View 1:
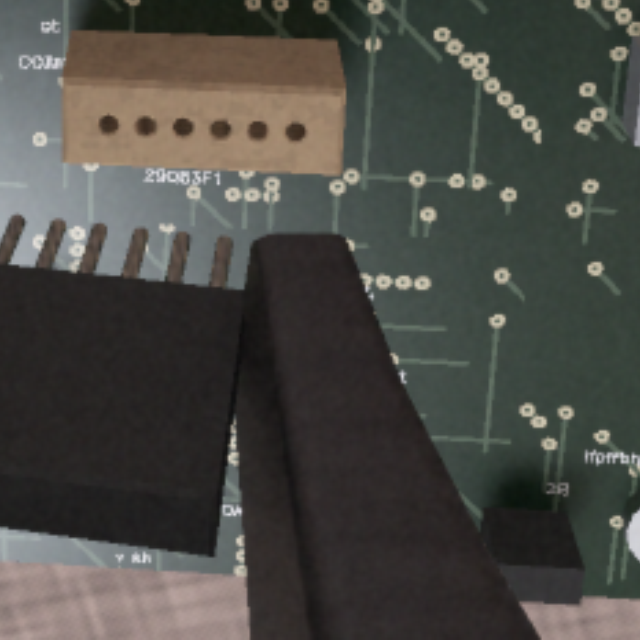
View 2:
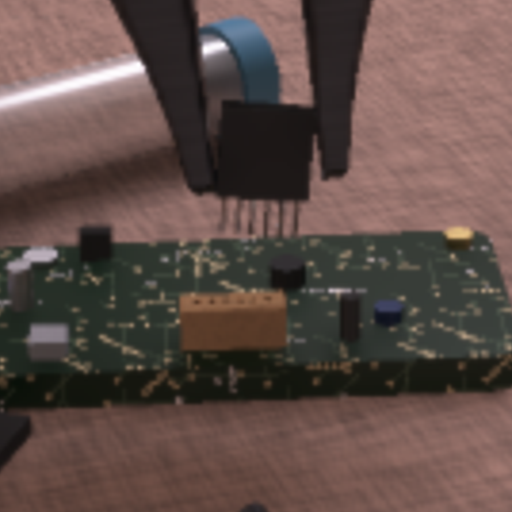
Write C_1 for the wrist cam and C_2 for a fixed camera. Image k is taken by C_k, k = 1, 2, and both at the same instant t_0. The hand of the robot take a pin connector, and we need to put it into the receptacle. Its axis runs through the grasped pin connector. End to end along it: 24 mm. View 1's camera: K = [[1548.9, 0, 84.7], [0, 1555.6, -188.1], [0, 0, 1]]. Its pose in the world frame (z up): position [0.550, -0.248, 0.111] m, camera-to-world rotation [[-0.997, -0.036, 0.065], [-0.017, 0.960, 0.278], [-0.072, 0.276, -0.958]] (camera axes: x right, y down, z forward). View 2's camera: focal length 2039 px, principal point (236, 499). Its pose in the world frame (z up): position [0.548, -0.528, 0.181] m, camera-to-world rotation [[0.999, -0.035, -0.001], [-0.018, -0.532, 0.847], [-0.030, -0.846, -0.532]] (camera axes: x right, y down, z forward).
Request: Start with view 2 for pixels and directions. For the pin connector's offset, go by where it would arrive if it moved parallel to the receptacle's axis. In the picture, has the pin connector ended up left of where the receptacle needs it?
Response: No

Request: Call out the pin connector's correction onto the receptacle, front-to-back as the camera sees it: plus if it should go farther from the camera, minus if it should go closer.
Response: -1 mm
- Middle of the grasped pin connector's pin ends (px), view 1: (120, 232)
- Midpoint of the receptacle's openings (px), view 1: (201, 129)
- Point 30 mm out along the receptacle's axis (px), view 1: (201, 416)
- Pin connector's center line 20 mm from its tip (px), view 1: (55, 450)
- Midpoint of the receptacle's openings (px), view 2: (232, 300)
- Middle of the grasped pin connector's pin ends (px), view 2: (258, 234)
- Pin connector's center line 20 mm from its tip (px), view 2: (267, 127)
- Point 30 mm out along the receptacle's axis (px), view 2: (227, 143)
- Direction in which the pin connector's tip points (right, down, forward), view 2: [-0.08, 0.84, 0.53]
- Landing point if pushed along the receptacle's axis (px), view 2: (259, 297)
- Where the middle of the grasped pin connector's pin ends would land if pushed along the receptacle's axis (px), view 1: (129, 134)
